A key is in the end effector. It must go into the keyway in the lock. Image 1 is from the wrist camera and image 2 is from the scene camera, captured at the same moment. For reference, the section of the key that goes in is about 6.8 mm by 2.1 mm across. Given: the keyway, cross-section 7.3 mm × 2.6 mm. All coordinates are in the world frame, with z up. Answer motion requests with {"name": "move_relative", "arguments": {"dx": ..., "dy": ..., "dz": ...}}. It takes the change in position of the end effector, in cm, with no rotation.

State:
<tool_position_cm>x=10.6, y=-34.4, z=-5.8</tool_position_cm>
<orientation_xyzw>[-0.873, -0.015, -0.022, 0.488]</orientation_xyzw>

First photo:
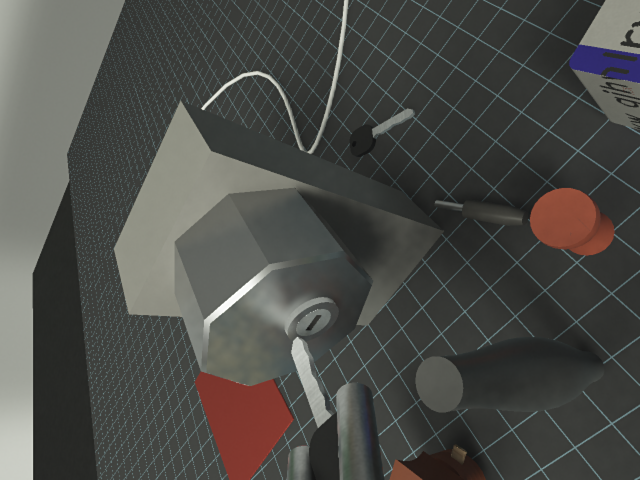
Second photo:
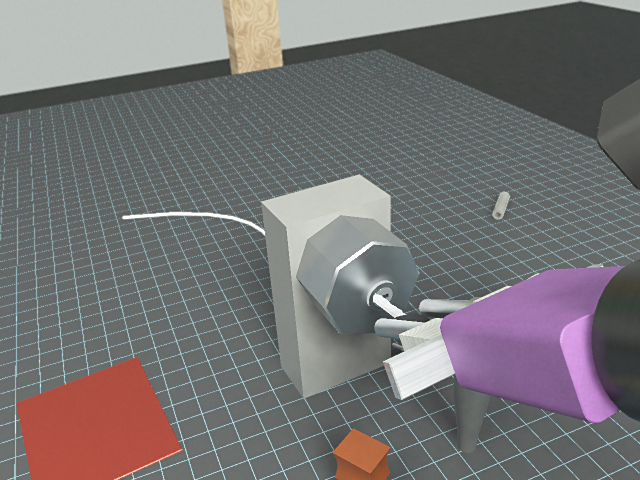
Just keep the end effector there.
{"name": "move_relative", "arguments": {"dx": 0.0, "dy": 0.0, "dz": 0.0}}
